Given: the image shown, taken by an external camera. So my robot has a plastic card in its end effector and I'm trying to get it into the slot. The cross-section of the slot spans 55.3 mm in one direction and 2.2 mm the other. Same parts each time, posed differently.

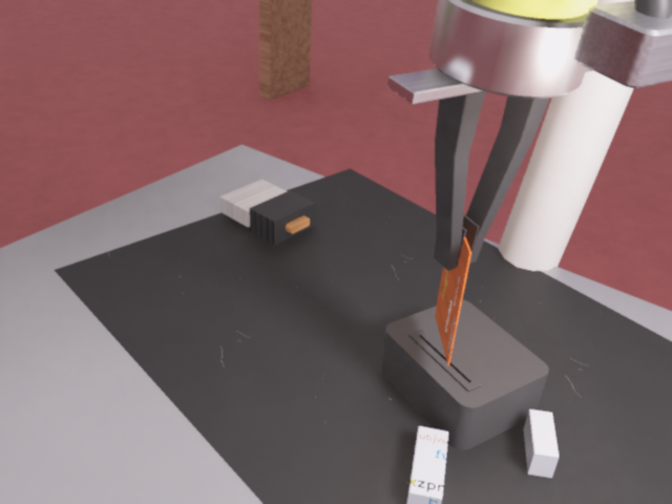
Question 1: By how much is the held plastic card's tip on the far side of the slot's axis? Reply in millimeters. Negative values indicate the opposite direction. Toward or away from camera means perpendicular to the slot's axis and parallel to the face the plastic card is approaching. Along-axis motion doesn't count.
1.7
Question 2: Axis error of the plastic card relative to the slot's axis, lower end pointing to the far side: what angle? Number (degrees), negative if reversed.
-2
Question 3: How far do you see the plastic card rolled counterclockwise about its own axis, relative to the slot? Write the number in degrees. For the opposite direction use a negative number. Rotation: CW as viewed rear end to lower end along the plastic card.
-30
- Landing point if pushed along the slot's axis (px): (438, 355)
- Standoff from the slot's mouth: 14.1 mm

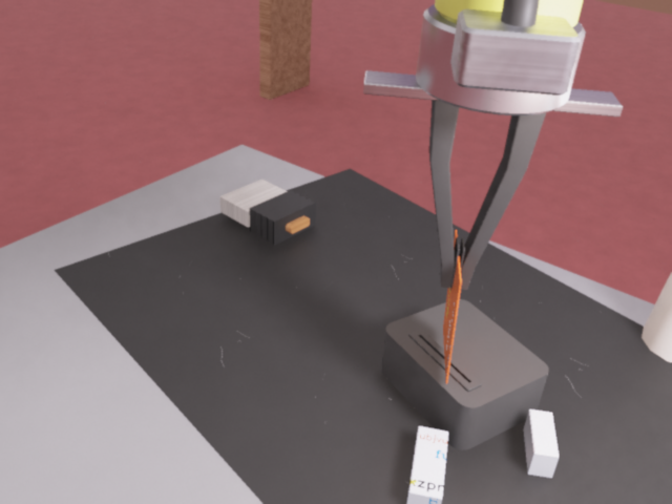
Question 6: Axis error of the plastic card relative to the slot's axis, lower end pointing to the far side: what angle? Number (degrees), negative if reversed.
4
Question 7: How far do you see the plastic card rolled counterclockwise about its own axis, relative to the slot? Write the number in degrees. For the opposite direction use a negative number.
-37
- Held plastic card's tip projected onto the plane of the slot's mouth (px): (444, 357)
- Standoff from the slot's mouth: 2.6 mm

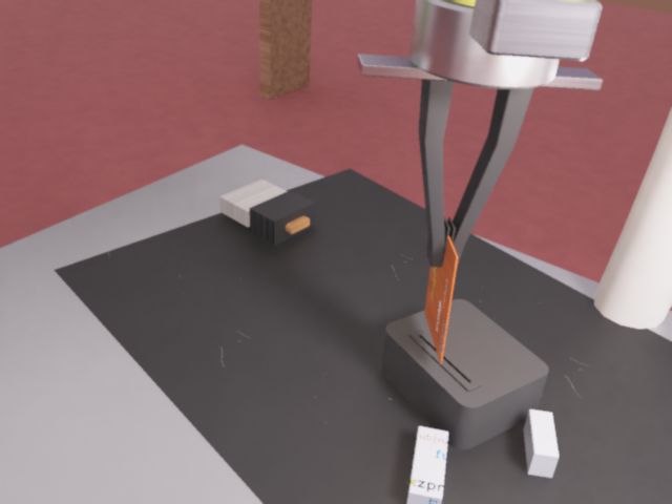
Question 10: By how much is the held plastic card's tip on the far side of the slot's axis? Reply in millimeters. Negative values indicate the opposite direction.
10.0
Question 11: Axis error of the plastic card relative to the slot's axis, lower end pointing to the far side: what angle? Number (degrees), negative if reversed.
1
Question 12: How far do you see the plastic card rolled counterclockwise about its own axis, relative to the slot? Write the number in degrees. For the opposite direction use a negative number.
-27
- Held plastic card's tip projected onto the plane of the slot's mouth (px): (431, 345)
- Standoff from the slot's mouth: 7.6 mm

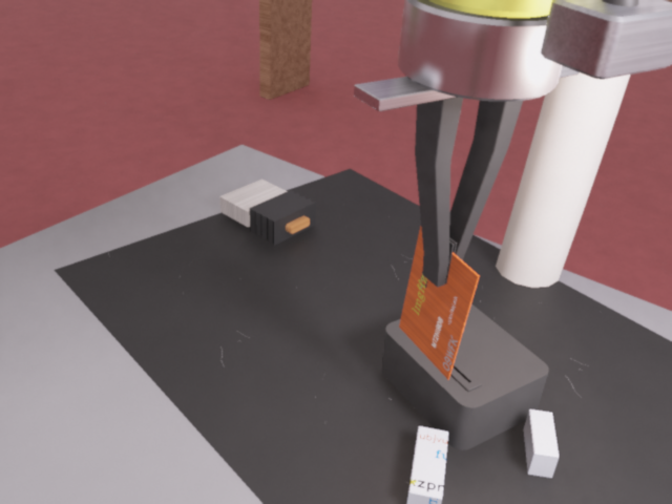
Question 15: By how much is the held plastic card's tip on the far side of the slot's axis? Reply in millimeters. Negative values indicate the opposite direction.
-15.0
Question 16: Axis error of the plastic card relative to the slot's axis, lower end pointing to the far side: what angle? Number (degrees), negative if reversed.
4
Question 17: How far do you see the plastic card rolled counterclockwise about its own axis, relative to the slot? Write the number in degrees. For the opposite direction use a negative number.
0
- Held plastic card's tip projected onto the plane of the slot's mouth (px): (420, 367)
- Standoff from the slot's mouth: 13.7 mm

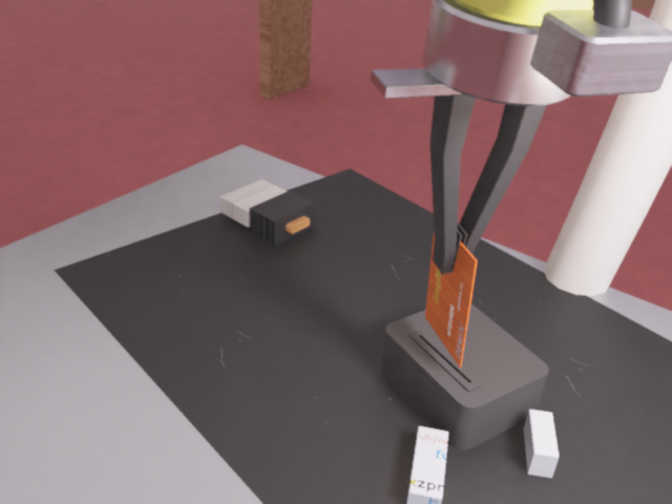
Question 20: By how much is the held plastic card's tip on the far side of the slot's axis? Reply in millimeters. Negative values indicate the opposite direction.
2.3
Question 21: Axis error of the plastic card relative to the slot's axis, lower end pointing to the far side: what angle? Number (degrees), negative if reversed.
2
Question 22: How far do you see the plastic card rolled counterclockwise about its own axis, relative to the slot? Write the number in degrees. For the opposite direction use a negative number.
-13
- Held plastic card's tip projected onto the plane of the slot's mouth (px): (439, 354)
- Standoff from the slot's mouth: 11.9 mm
